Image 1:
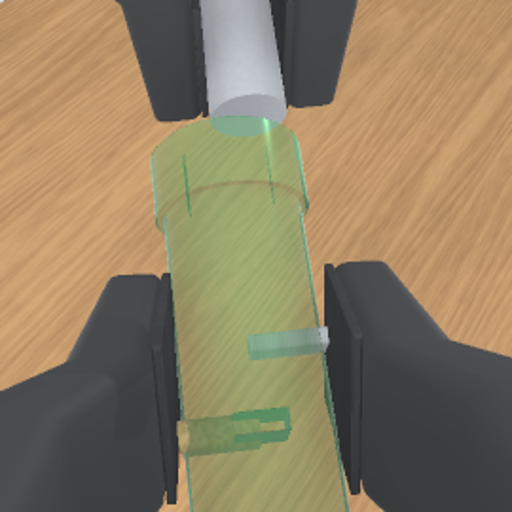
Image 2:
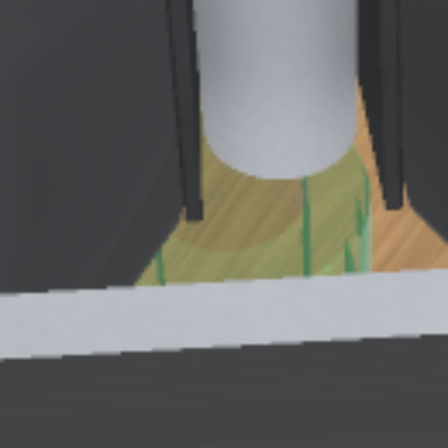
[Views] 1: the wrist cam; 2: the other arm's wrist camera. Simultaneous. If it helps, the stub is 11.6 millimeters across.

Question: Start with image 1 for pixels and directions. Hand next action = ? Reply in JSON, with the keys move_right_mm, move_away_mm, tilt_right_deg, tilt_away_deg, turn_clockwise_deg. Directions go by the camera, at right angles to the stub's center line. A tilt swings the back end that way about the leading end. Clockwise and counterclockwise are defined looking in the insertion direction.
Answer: {"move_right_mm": 4.3, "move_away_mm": 0.4, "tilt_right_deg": 0, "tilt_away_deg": 0, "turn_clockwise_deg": 0}
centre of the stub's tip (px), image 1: [248, 116]
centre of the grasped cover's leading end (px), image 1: [224, 155]
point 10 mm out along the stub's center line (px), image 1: [256, 175]
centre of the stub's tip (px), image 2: [280, 122]
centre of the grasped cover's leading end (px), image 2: [228, 187]
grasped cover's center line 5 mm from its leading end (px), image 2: [231, 232]
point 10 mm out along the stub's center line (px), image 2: [284, 215]
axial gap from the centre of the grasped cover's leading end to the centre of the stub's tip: 6 mm
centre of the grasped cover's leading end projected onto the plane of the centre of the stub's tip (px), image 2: [223, 126]
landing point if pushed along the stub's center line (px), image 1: [220, 119]
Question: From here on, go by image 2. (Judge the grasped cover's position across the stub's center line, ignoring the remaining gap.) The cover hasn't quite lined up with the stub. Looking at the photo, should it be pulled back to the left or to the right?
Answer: It should be pulled back to the right.
